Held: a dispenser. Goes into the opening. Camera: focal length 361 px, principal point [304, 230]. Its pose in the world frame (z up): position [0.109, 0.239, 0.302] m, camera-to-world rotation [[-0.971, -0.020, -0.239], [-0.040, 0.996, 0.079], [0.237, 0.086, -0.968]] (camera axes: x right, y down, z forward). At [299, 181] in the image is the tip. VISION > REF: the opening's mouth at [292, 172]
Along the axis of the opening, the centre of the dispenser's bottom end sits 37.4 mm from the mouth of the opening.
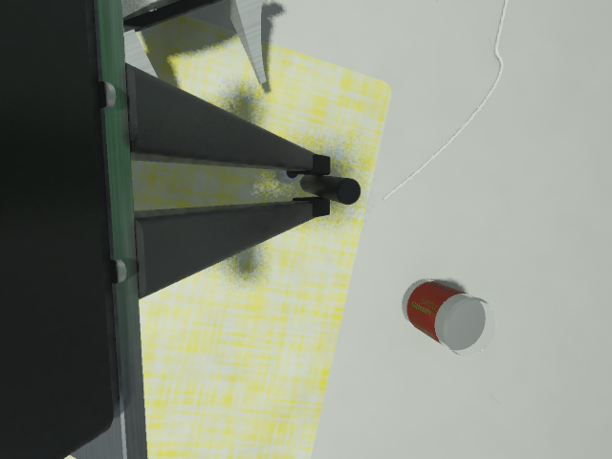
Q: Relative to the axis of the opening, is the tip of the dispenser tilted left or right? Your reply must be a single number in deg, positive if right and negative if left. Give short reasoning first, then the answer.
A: Tip at [299, 181]
50 mm back along its center line: [323, 186]
If it were straight, that would be at [322, 176]
The difference has a component of 0.6 px right
At about 1.94 px/mm, that's 0.6 / 1.94 = 0.3 mm
Its back end leans asin(0.3 / 50) = 0° that way
=> 0
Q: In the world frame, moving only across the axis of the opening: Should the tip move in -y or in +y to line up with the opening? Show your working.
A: Move right ≈ 2.9 mm, along [-1.00, -0.04, 0.00]
Move down in the image ≈ -8.3 mm, along [-0.04, 1.00, 0.00]
y: 2.9 × -0.04 + -8.3 × 1.0 = -8.4 mm
=> -y
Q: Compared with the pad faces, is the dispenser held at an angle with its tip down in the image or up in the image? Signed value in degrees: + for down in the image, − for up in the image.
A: -3
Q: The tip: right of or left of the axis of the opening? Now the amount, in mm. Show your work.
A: Tip at [299, 181], opening at [292, 172]
Gap along the axis ≈ 37.4 mm
Pushed straight in, it lands at [288, 183]
Its miss has a component of 3.9 px left
Scale that way ≈ 1.35 px/mm
Offset = 3.9 / 1.35 = 2.9 mm
=> left, 2.9 mm
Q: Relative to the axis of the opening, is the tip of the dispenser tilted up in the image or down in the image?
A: up
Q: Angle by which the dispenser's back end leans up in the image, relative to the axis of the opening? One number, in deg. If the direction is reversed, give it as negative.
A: -5
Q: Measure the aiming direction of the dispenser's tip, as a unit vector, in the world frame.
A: [0.01, -0.09, -1.00]
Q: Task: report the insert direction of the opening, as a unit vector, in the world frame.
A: [0.00, 0.00, -1.00]
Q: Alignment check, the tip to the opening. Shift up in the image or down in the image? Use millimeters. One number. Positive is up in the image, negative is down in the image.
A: 8.3
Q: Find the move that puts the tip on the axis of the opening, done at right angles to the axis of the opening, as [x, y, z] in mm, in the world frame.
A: [-2.5, -8.4, 0.0]
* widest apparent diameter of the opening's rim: 12 px
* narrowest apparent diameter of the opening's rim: 12 px
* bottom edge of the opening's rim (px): [292, 178]
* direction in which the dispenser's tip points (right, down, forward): [-0.24, -0.18, 0.95]
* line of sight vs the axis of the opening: 12°
